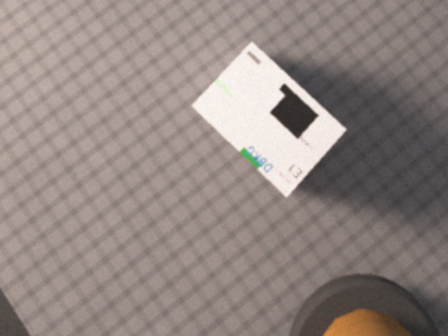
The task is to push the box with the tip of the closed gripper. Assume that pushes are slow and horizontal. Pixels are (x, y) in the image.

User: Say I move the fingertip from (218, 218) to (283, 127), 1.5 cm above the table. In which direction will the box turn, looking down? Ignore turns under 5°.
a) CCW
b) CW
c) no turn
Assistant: a
